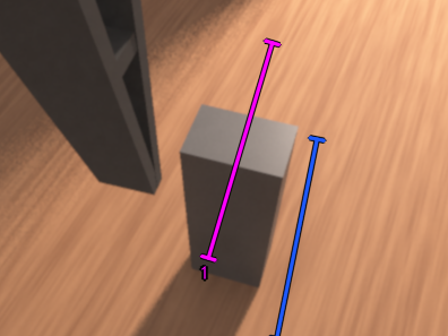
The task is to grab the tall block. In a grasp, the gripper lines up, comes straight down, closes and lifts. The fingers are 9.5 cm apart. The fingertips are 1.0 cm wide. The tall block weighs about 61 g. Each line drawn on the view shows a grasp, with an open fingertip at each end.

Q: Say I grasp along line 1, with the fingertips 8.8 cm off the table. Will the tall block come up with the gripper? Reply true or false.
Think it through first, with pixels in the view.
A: Open fingertips: (208, 258) and (272, 42)
Way in: clear.
Between the pads: nothing. They close 0.2 cm short of it.
Answer: false
